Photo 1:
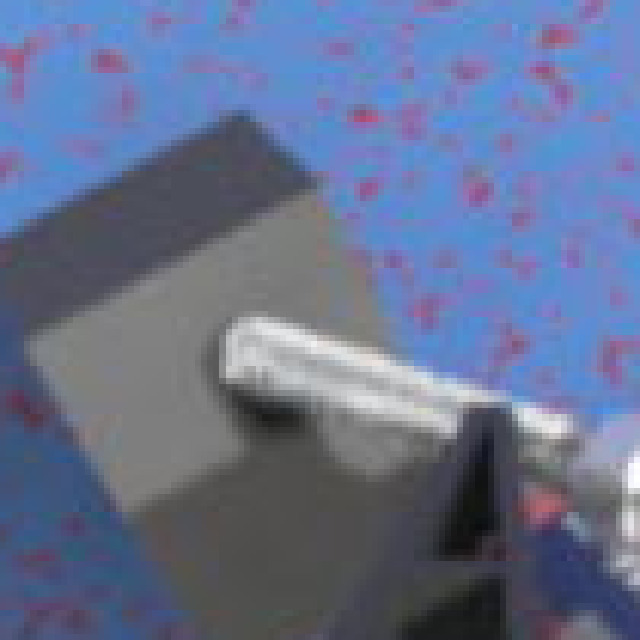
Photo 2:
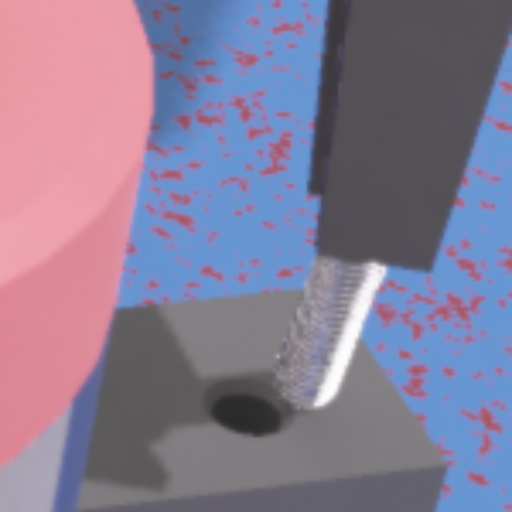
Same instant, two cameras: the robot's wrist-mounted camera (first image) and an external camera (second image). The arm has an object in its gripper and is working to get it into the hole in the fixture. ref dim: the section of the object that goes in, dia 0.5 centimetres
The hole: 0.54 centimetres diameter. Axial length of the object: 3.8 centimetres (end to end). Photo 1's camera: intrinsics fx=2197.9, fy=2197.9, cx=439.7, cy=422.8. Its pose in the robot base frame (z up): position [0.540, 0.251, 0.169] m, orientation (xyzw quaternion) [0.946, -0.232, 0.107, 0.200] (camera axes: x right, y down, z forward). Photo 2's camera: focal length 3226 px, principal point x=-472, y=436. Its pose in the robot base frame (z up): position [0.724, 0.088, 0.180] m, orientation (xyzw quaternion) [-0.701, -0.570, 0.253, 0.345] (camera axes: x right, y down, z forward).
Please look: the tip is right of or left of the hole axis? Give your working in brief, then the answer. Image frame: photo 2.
Tip at x=303, y=382, hole at x=248, y=407
Gap along the axis ≈ 1.2 mm
Pushed straight in, it lands at x=300, y=394
Its miss has a component of 47.6 px right
Scale that way ≈ 13.25 px/mm
Offset = 47.6 / 13.25 = 3.6 mm
Final answer: right
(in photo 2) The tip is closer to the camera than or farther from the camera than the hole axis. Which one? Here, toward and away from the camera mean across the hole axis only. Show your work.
Photo 2: tip at x=303, y=382, hole at x=248, y=407
Photo 1: tip at x=247, y=352, hole at x=281, y=396
Let g be the gap along the axis, d the offset away from photo 2's camera, and s the offset to the right in photo 2
s ≈ 3.6 mm
In photo 2 it looks 2.8 mm out along the axis: 0.8 g + 0.6 d - 0.01 s = 2.8
In photo 1 it looks -3.9 mm out along the axis: 0.39 g - 0.57 d - 0.72 s = -3.9
Solving: g = 1.2 mm, d = 3.1 mm
Final answer: farther
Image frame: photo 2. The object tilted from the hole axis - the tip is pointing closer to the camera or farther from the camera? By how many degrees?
28° farther
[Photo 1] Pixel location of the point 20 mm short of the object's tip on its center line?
x=454, y=422
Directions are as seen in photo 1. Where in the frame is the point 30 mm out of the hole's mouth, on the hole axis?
x=400, y=559
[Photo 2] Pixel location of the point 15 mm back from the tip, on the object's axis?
x=336, y=298
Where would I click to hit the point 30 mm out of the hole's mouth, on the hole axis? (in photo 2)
x=324, y=78
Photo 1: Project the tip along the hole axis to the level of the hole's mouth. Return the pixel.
x=243, y=347
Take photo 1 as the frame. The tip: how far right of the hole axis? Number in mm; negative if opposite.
-2.6
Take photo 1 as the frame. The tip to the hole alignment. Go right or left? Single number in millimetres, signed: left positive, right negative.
-2.6
